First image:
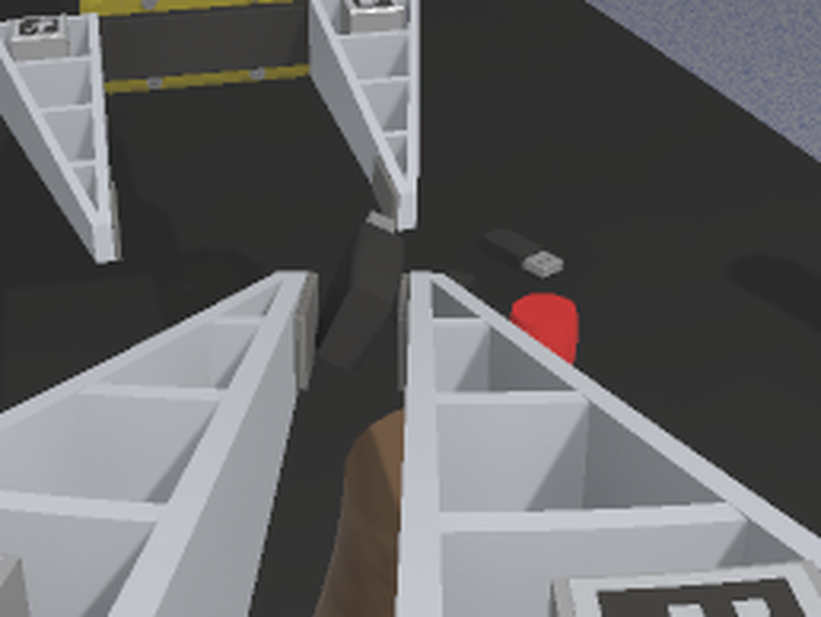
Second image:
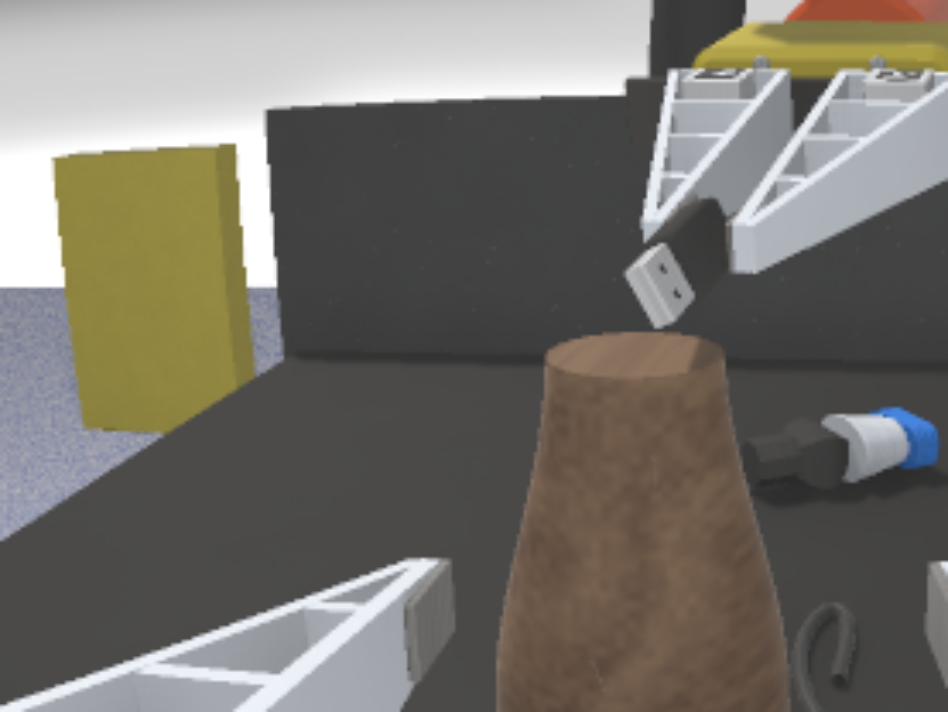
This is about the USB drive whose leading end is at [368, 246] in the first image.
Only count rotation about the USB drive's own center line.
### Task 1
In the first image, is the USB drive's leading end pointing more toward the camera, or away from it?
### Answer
Away
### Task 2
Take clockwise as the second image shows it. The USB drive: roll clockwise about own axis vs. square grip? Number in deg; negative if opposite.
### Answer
-26
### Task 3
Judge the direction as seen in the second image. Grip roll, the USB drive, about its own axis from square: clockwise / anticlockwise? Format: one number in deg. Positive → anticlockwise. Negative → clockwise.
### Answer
+26
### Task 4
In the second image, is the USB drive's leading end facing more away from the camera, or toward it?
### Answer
Toward
